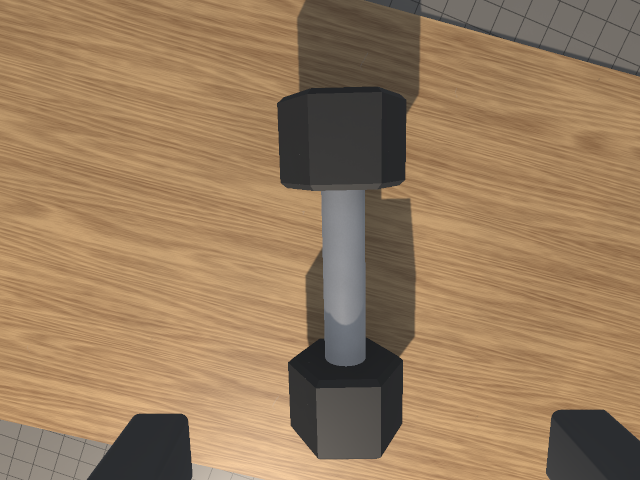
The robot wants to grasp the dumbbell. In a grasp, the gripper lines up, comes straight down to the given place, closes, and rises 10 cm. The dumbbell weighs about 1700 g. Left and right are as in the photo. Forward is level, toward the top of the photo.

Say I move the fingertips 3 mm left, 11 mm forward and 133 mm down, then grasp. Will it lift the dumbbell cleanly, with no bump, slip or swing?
No
